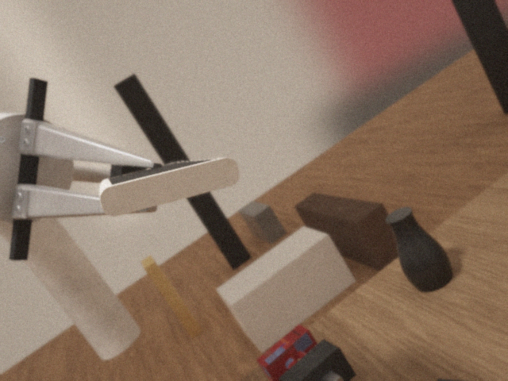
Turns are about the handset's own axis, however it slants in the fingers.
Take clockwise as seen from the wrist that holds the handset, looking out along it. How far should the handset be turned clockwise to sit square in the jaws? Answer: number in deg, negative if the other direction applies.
-21

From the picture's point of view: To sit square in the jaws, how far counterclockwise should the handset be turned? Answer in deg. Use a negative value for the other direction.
-21
